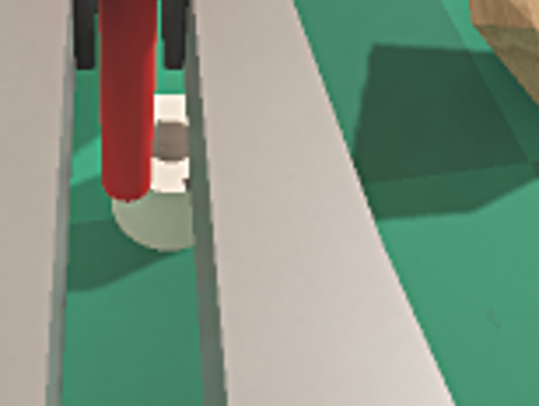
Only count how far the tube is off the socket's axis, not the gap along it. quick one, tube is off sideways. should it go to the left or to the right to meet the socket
to the right
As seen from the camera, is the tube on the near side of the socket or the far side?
near
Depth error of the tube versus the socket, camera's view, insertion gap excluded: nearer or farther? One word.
nearer
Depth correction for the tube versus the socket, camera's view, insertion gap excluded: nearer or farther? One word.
farther
